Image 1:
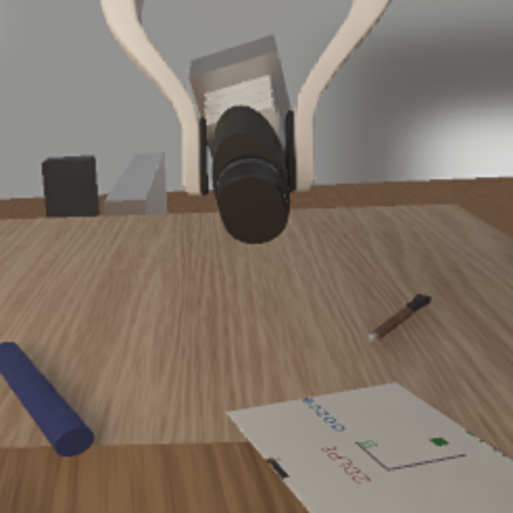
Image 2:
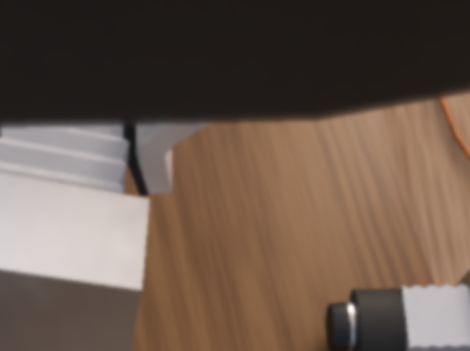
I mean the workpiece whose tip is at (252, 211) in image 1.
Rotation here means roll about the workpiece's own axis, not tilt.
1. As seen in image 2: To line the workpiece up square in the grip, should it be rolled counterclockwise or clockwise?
counterclockwise

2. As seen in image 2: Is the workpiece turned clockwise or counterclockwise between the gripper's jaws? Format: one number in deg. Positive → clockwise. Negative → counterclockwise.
12.7

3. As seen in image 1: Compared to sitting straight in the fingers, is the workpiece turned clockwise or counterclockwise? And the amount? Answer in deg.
12.7° counterclockwise

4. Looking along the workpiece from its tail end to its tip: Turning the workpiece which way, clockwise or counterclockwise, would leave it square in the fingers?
counterclockwise
